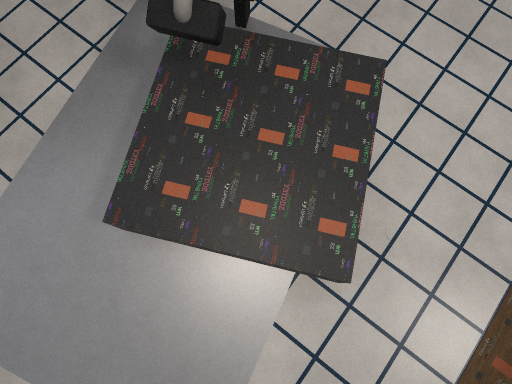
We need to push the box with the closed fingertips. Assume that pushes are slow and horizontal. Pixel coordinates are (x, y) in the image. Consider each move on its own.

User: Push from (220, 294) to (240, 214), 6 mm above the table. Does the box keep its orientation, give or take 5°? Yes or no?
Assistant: Yes

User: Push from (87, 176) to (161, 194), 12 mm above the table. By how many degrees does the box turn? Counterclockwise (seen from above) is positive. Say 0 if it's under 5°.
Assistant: 7

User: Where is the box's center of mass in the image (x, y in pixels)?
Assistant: (254, 145)

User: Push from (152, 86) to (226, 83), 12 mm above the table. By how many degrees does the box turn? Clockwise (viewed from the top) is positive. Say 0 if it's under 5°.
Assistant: 18

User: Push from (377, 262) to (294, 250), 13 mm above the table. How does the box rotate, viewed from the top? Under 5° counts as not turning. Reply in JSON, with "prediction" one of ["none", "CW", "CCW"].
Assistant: {"prediction": "CW"}

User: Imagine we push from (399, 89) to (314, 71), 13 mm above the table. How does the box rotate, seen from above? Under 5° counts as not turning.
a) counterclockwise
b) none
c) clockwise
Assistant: a

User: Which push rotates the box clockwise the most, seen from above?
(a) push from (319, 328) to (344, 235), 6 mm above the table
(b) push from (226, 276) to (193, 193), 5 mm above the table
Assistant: (b)

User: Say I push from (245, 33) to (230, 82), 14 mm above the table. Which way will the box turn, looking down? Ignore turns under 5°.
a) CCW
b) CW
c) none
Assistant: a

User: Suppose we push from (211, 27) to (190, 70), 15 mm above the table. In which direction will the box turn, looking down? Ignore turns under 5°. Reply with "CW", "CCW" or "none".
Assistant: CCW

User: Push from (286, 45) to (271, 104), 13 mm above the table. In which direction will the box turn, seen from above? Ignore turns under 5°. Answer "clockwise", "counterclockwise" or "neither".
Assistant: neither

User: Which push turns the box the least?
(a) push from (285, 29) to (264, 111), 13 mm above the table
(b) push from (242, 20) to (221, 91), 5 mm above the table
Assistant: (a)
